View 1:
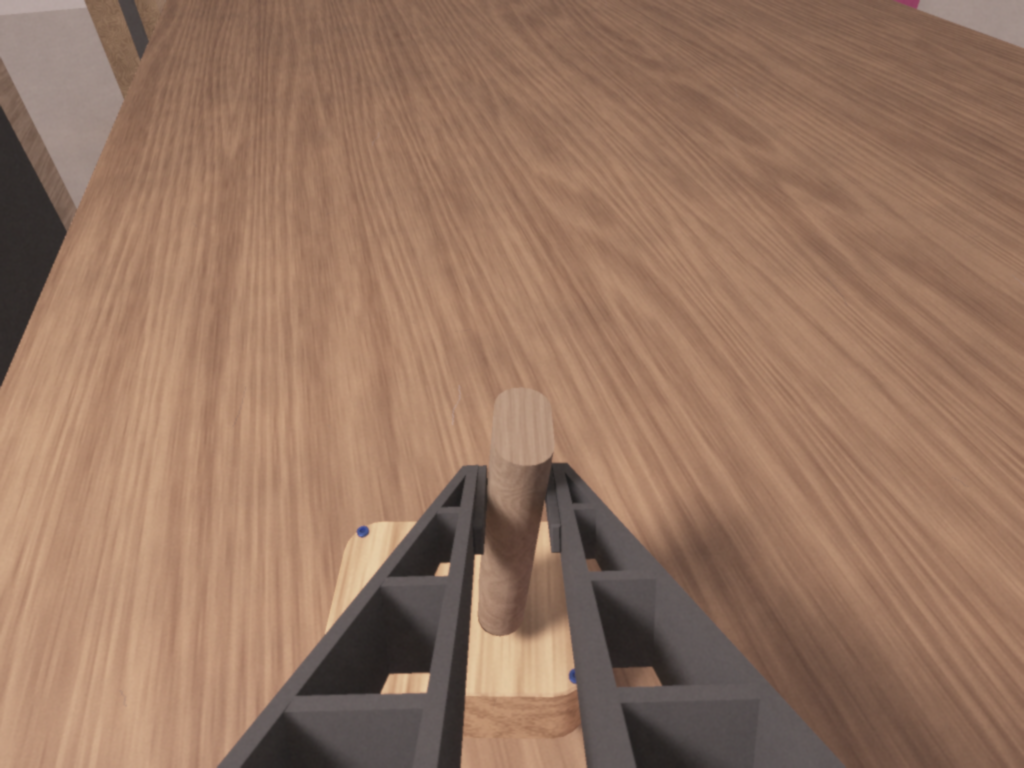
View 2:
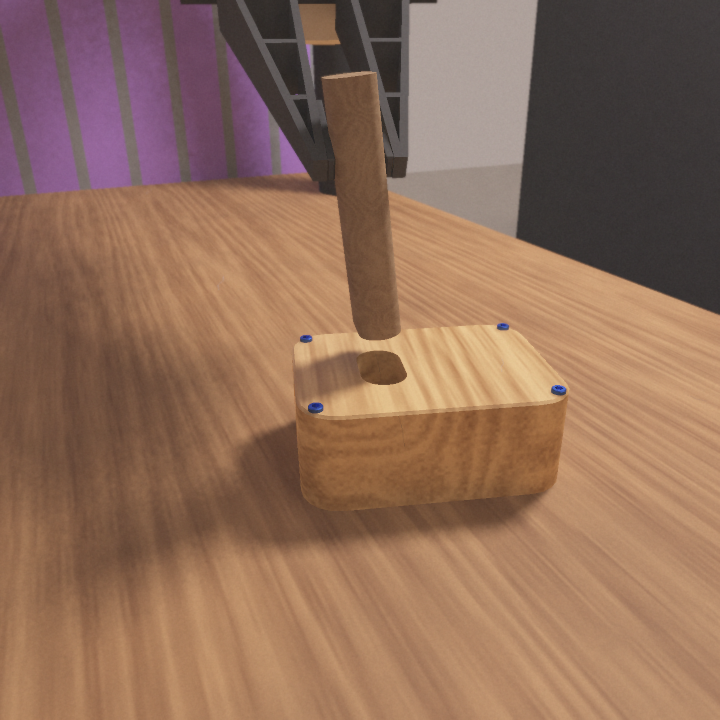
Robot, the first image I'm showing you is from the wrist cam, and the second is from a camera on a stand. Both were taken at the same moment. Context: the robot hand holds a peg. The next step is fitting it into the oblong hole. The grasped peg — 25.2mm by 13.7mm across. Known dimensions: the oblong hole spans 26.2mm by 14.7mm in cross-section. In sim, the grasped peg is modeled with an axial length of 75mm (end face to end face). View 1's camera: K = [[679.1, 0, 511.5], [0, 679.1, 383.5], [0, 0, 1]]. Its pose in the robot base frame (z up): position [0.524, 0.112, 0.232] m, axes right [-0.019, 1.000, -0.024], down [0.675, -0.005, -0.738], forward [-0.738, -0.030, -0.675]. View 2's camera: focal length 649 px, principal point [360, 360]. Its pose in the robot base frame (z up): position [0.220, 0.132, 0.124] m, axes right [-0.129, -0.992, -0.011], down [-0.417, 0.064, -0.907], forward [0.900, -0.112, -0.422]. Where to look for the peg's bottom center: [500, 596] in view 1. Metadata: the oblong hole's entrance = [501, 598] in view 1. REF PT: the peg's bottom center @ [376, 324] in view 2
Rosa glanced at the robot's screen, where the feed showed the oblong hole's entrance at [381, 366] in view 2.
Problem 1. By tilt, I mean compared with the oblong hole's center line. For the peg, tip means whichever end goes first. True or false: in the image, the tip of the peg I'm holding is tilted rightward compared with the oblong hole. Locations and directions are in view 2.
True
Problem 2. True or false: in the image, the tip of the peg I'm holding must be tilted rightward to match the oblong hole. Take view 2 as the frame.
False
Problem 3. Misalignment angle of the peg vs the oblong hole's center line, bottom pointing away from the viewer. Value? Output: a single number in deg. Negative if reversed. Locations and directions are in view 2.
1
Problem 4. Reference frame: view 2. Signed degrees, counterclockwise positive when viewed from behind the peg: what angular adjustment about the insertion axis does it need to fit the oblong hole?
-2
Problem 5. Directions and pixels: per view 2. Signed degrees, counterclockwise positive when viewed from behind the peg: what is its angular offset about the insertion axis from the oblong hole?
+2
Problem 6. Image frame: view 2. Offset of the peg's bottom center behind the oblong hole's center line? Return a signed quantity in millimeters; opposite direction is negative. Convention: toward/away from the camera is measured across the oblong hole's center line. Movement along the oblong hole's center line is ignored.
6.4
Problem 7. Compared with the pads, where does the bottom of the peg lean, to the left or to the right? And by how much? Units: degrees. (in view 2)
right, 6°
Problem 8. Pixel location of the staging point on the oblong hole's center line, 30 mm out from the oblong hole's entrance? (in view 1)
[497, 544]
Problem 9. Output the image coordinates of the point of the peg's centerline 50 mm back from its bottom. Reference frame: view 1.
[514, 493]
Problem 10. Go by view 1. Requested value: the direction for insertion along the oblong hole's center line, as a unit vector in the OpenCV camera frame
[0.02, 0.74, 0.67]
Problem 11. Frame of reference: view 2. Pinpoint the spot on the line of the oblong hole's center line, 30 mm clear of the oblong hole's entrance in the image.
[381, 278]
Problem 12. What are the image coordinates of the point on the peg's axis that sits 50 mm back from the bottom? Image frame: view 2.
[358, 168]
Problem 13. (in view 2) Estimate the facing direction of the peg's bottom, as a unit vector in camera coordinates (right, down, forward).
[0.11, 0.89, 0.44]
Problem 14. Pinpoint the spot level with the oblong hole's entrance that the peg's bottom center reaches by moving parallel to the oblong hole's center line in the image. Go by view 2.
[376, 358]
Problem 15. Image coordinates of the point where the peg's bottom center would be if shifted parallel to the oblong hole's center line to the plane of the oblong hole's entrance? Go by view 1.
[502, 616]
